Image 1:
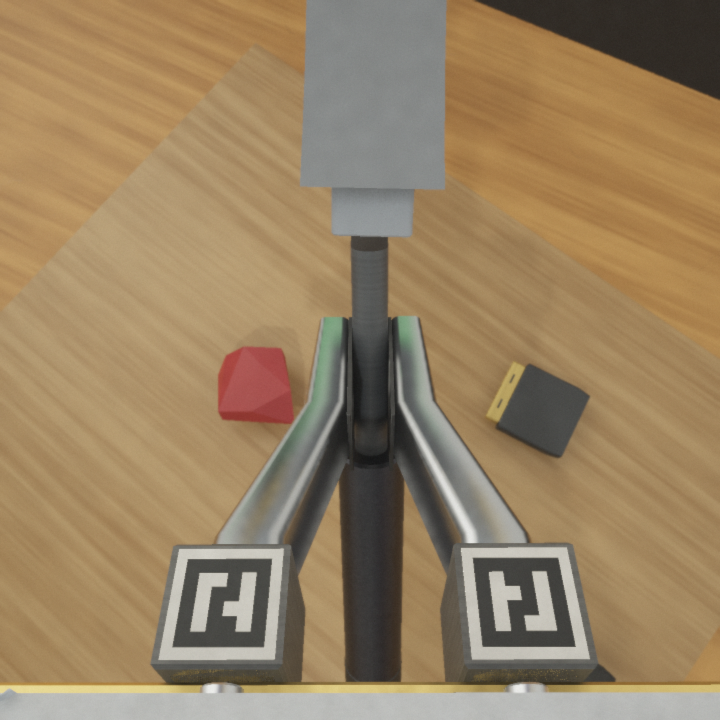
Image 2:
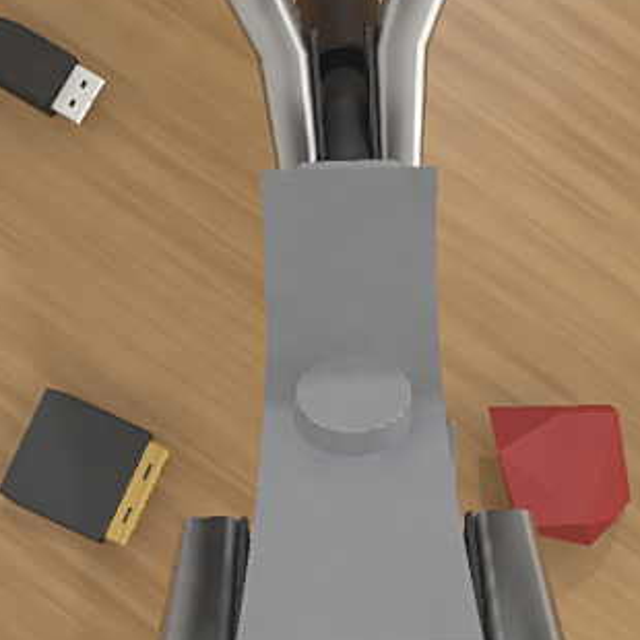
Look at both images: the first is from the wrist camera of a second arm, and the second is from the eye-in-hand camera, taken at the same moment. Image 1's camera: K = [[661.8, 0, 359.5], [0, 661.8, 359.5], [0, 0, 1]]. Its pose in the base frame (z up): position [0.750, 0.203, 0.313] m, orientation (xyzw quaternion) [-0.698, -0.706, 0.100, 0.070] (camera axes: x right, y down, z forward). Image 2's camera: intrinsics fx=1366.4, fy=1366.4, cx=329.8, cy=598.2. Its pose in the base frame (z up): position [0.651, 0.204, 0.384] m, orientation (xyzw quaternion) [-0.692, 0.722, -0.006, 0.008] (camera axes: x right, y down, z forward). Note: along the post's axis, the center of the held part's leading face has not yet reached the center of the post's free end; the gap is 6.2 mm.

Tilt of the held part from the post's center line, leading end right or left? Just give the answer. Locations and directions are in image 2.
right

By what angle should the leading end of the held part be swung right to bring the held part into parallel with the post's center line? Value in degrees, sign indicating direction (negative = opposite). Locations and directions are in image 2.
-2
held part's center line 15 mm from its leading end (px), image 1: x=375, y=126
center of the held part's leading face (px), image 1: x=373, y=221

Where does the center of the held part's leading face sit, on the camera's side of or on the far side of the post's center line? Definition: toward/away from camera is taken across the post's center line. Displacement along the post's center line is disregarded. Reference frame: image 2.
camera's side

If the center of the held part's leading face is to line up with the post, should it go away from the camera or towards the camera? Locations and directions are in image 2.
away
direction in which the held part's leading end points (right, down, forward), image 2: [0.00, -0.76, 0.64]
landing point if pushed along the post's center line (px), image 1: x=373, y=256

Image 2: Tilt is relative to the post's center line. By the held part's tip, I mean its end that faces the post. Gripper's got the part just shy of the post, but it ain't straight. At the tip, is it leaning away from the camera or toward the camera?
Toward

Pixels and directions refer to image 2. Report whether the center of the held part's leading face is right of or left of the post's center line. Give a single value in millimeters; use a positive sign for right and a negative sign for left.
-1
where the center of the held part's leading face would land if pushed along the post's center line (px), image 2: x=348, y=205
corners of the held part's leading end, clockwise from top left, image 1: x=340, y=206, x=408, y=208, x=412, y=237, x=331, y=236
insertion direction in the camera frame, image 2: [-0.03, -0.74, 0.67]

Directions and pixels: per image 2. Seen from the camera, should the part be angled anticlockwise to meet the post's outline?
Yes

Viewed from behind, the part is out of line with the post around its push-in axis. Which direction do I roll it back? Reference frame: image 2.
Counterclockwise
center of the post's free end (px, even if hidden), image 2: x=357, y=272
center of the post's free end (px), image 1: x=369, y=238
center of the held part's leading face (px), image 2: x=349, y=231
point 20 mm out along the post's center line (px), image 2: x=363, y=363
